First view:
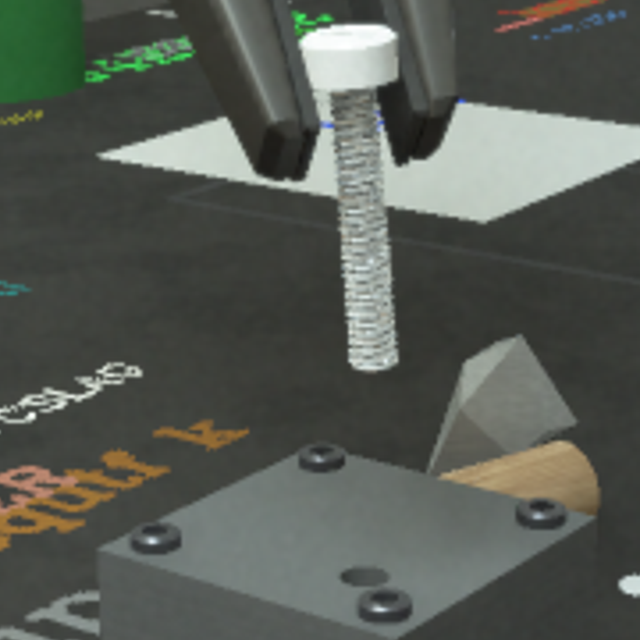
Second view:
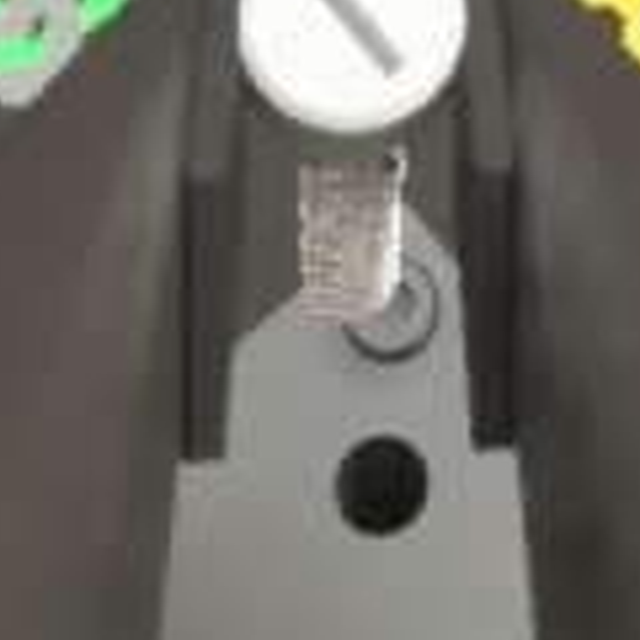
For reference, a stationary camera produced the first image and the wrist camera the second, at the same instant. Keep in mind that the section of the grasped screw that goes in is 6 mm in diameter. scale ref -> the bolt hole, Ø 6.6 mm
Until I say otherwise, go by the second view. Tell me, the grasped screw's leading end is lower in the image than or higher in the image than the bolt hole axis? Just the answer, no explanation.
Higher
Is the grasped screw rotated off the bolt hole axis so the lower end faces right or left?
Left
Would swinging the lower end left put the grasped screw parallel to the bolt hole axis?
No
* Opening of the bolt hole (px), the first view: (364, 576)
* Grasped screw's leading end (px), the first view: (374, 363)
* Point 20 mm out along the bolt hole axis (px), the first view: (363, 430)
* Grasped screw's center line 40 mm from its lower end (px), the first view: (349, 48)
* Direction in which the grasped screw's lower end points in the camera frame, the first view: [0.08, 0.96, 0.26]
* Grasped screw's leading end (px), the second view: (349, 273)
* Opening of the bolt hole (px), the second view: (381, 485)
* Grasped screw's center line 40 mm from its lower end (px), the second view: (351, 27)
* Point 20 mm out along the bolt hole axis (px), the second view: (361, 405)
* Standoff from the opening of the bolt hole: 30.5 mm
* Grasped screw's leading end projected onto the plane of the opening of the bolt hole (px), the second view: (381, 408)
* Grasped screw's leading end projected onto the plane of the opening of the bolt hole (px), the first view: (375, 592)
